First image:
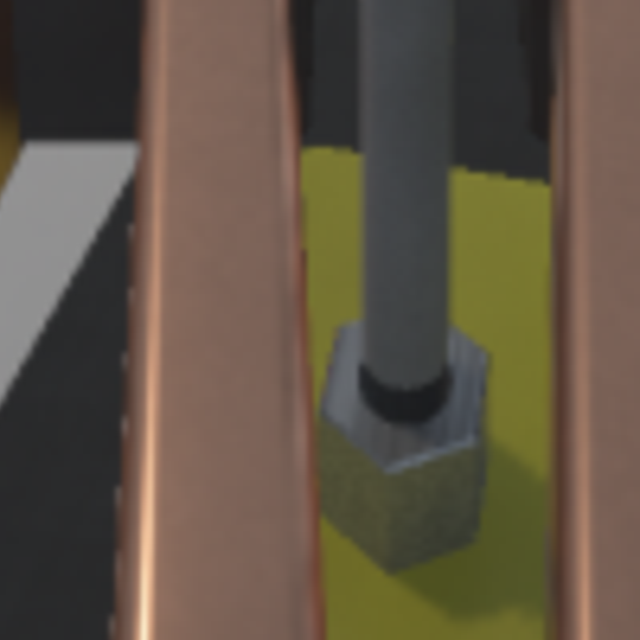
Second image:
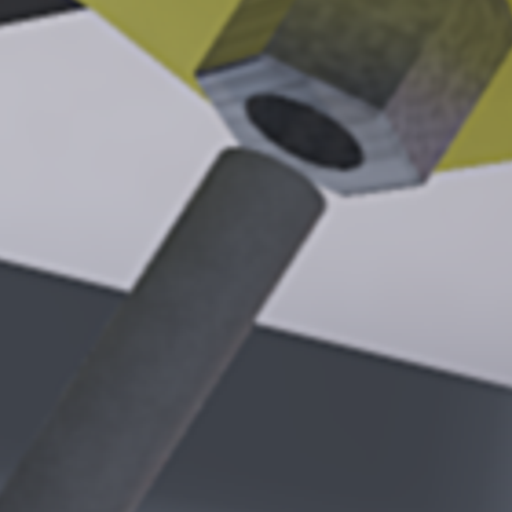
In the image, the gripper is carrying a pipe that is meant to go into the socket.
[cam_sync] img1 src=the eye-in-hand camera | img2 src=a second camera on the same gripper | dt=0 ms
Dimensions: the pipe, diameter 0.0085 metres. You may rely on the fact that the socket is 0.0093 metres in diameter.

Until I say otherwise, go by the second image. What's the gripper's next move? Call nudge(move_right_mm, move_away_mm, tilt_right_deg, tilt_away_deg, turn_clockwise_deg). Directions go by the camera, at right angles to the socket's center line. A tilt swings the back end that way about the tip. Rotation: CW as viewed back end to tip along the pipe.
nudge(0.0, 0.0, 0, 0, 0)
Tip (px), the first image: (405,346)
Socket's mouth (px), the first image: (405,379)
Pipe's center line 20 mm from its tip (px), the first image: (406,184)
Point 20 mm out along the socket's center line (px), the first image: (406,219)
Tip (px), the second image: (271,181)
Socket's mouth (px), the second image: (303,132)
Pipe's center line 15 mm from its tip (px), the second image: (159,356)
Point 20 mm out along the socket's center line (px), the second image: (153,364)
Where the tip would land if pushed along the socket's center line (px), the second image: (303,132)
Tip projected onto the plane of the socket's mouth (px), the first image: (405,380)
